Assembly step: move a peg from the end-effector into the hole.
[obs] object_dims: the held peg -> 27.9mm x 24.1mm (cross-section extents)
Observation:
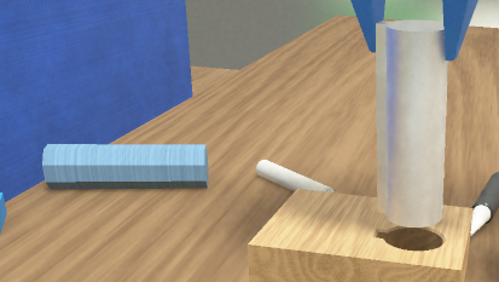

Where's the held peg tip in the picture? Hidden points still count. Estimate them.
x=414, y=215
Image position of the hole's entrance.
x=414, y=237
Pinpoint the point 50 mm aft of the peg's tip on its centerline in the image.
x=416, y=100
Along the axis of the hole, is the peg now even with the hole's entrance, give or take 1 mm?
no
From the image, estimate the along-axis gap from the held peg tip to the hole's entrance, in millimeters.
10.4 mm
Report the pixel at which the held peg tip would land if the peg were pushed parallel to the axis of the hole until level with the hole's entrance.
x=412, y=237
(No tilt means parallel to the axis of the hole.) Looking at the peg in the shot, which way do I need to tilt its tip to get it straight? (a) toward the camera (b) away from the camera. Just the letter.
a
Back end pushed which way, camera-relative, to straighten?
Away from the camera.
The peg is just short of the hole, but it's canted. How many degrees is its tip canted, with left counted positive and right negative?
-3°
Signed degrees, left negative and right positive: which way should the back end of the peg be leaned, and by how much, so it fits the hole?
+3°
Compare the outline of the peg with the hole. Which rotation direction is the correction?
Counterclockwise
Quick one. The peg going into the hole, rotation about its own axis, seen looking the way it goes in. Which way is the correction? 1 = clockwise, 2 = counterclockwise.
2
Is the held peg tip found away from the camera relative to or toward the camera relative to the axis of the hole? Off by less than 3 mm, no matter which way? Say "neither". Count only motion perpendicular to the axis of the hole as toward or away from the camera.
neither
